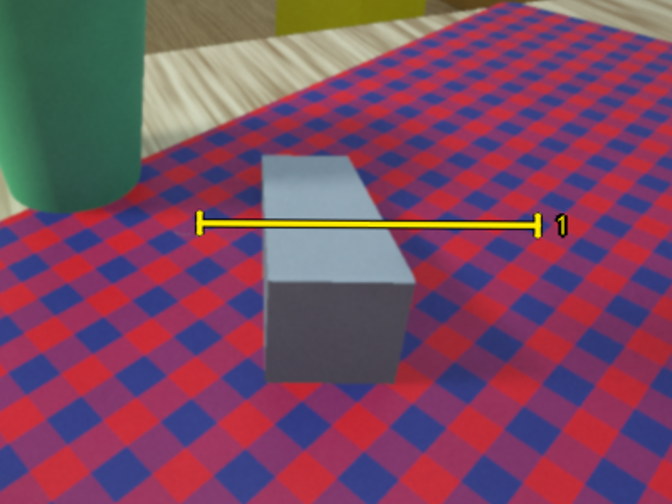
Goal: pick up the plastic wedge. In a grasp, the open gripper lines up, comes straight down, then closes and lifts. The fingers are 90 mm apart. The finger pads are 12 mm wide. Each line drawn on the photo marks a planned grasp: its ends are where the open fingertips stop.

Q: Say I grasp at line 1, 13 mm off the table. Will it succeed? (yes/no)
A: yes
